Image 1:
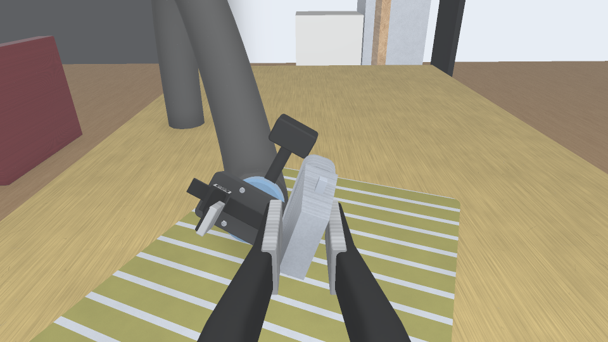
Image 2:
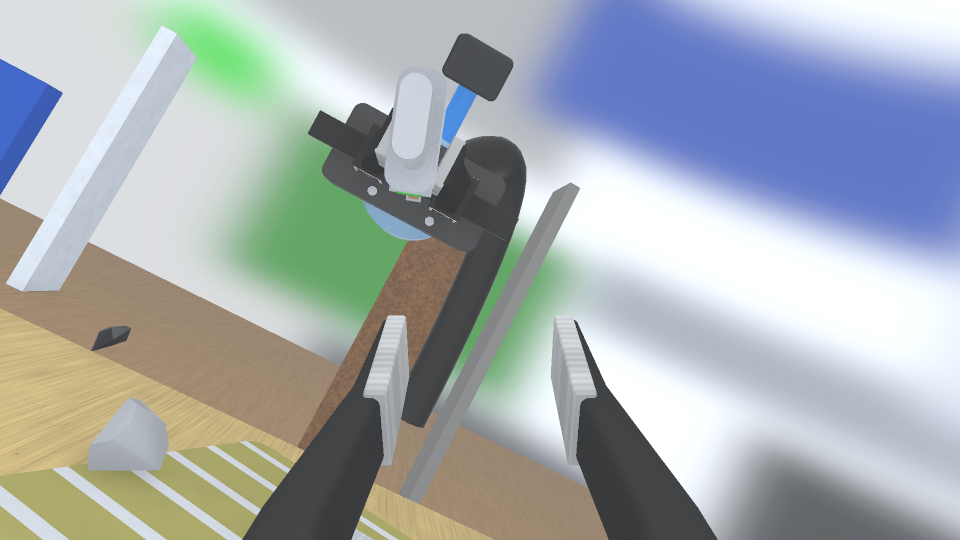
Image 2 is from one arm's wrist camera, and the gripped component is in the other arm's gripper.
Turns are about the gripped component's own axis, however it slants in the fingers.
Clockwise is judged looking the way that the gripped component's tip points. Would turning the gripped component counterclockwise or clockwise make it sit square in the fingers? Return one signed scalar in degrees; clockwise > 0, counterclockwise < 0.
-19
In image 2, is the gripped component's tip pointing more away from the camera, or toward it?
toward
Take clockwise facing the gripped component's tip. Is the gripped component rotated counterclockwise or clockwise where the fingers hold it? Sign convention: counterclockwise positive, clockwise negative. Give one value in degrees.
19
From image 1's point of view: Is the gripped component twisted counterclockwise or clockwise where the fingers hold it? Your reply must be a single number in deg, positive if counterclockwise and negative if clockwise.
-19
